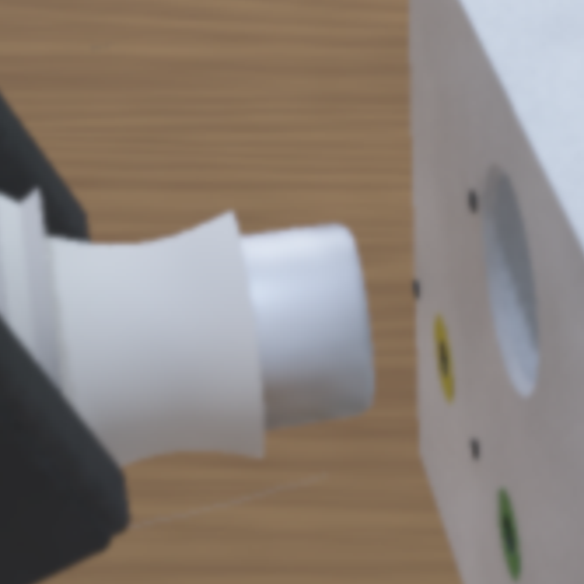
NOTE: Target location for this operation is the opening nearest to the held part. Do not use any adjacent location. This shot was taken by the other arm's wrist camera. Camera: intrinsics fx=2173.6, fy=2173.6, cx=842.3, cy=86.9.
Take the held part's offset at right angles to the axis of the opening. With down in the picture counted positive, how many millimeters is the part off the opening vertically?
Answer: 1 mm
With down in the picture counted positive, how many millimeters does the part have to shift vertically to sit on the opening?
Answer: -1 mm
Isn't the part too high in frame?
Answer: No
